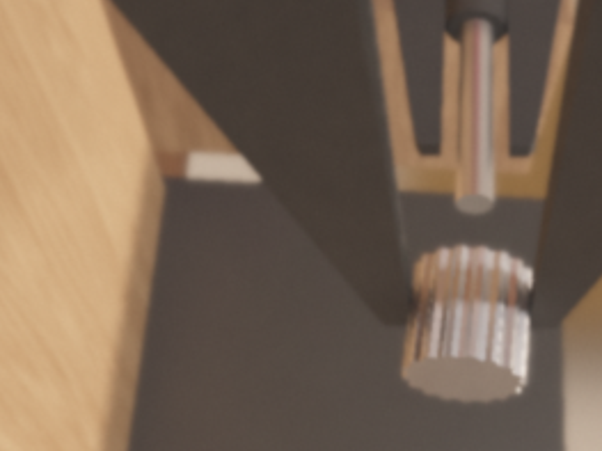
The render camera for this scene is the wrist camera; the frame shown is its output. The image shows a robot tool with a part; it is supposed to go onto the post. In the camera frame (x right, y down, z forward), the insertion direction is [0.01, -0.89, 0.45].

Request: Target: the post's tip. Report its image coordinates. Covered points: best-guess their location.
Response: (474, 203)
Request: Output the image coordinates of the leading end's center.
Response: (473, 274)
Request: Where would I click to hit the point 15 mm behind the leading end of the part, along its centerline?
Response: (465, 355)
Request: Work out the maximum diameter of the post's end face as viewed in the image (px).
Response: 37 px
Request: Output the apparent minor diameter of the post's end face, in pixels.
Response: 19 px
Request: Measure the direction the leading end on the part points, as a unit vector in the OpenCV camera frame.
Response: [0.08, -0.89, 0.45]
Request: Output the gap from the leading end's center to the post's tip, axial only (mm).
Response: 12.7 mm
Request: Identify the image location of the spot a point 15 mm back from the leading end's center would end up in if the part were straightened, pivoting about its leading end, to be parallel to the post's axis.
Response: (472, 356)
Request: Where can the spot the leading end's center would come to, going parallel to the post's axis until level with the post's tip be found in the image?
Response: (474, 210)
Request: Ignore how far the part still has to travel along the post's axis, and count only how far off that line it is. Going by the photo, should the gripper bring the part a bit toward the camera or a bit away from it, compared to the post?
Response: A bit toward the camera, 2.4 mm.
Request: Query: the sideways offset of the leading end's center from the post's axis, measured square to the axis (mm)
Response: 2.4 mm
